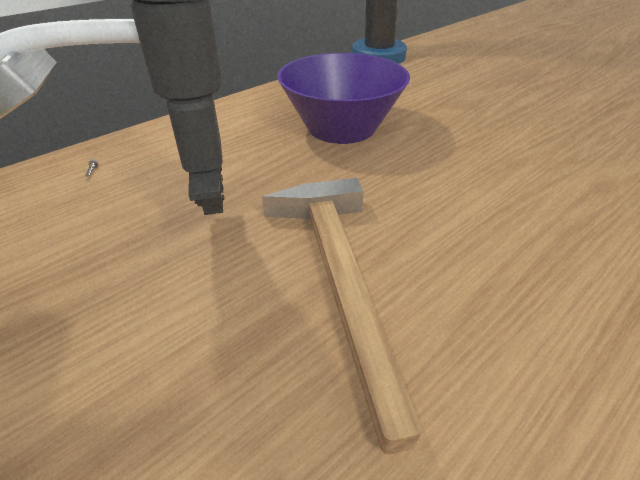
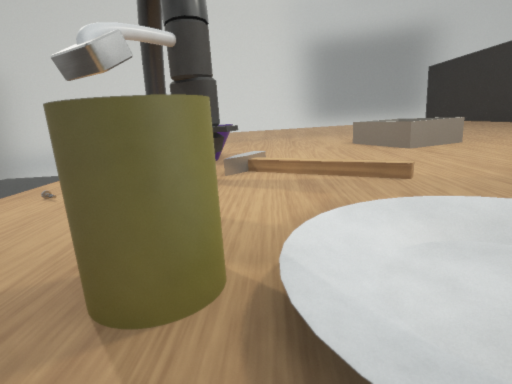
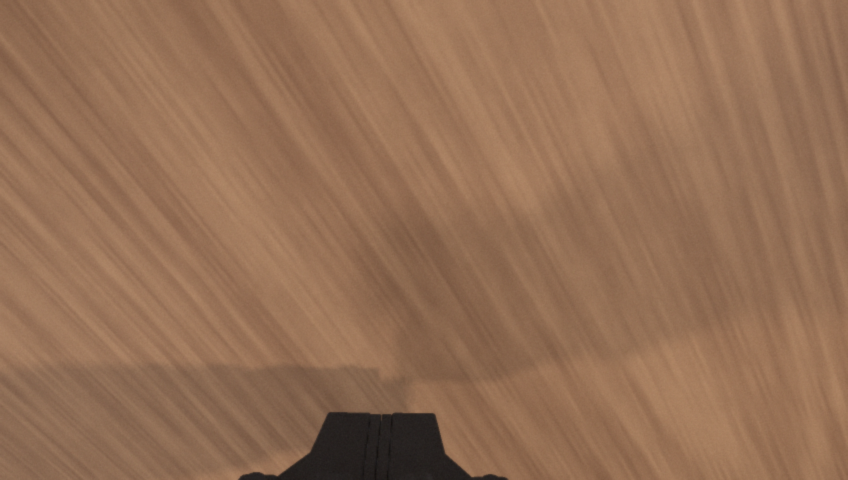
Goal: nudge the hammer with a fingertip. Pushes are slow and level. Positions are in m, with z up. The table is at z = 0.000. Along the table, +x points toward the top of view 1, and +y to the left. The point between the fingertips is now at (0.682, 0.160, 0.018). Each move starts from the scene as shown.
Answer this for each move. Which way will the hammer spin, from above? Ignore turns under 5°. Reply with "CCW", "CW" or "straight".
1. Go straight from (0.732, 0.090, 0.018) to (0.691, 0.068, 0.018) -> straight
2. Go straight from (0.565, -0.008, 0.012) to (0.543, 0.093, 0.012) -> CW
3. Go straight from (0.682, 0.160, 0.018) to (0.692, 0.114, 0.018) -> straight
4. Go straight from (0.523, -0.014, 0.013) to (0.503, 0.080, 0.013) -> CW
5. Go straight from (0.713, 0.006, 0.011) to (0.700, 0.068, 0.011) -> CCW
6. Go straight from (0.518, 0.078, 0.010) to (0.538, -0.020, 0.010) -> CCW
